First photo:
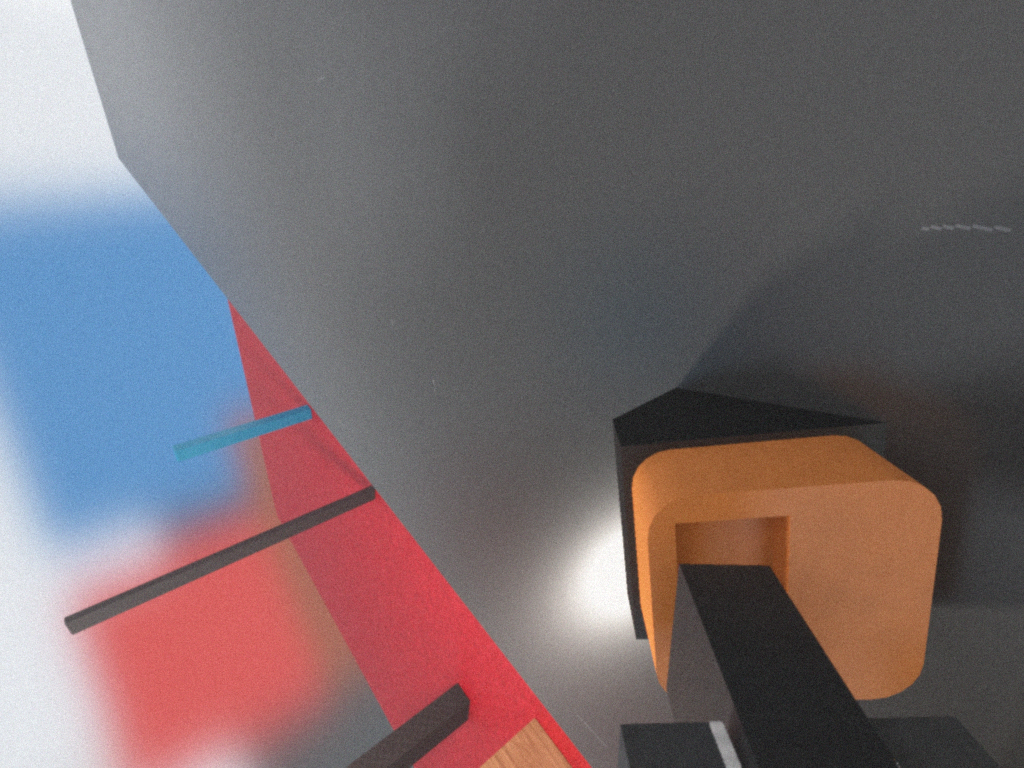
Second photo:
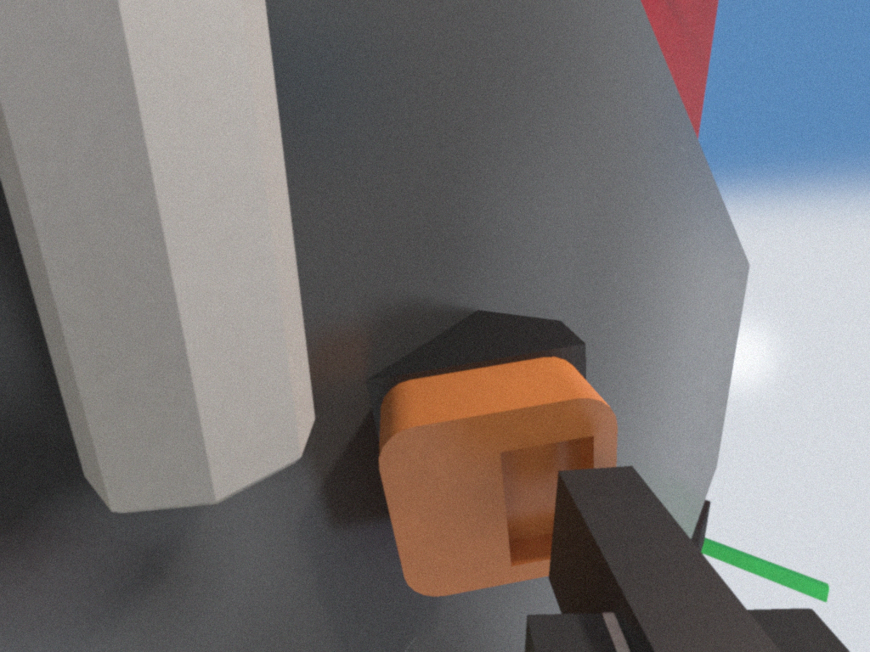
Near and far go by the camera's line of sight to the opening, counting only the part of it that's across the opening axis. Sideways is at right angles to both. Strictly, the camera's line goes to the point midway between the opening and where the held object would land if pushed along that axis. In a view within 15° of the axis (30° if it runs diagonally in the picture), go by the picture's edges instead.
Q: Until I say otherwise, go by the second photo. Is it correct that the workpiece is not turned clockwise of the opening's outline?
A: No
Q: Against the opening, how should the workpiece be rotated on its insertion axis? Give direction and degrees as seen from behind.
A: Anticlockwise 7°
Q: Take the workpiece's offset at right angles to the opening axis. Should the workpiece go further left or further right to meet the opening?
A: left
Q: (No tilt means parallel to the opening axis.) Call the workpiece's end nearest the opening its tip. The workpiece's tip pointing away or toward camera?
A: away
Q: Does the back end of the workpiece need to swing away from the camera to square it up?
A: Yes
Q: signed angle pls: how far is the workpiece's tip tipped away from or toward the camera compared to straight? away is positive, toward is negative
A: +2°
